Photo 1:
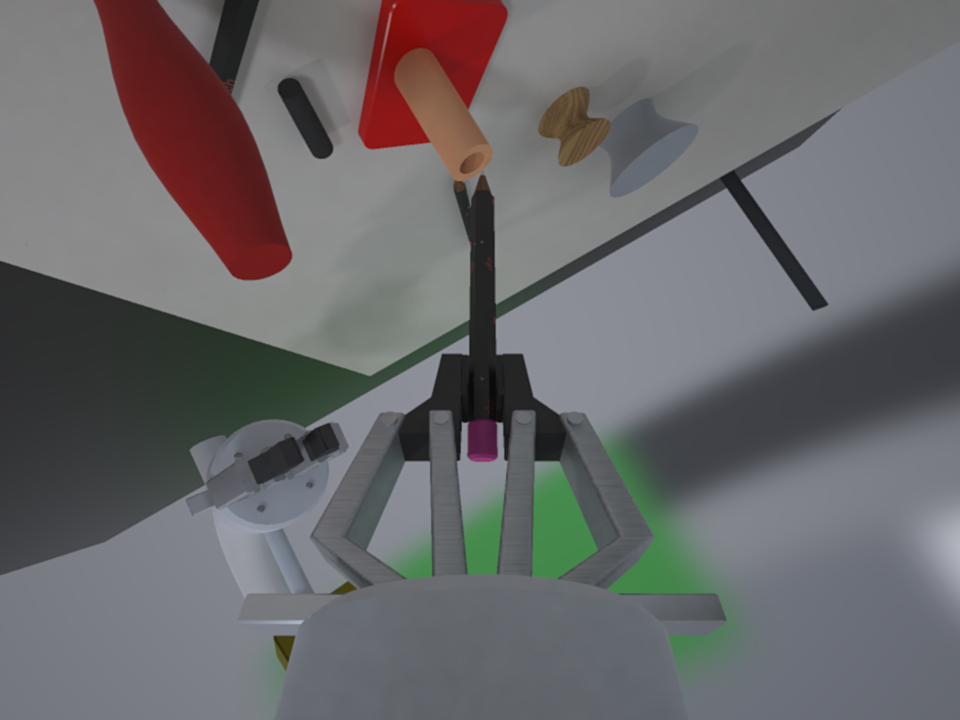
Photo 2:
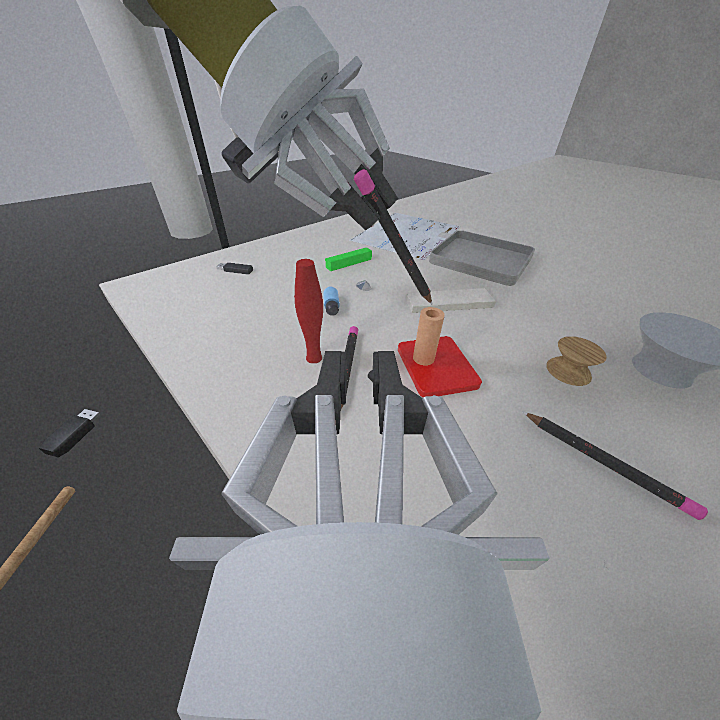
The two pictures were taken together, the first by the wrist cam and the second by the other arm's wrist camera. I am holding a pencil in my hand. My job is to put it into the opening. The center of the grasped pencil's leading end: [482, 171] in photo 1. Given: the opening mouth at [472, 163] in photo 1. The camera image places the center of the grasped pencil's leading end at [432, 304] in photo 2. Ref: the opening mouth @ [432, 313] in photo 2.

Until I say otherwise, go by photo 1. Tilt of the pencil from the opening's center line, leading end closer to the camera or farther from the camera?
Farther

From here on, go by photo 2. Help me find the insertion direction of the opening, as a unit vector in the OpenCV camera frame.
[-0.02, 0.75, 0.66]

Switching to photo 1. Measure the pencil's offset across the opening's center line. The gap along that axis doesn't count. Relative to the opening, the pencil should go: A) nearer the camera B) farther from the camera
B

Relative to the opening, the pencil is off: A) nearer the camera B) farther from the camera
A

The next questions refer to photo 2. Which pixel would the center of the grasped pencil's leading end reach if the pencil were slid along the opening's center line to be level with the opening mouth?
[430, 311]

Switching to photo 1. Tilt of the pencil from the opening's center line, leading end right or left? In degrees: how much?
22 deg right

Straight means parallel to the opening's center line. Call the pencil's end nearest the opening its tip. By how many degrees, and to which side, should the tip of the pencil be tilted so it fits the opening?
22° to the left

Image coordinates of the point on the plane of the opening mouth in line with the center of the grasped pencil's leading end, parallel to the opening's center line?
[474, 157]

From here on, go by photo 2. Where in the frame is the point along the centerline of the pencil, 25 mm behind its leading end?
[421, 285]

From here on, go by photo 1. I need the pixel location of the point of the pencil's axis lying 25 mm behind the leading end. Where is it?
[482, 214]

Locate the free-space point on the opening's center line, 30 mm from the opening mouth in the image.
[504, 216]

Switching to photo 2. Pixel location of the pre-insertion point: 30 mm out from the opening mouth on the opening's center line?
[438, 284]
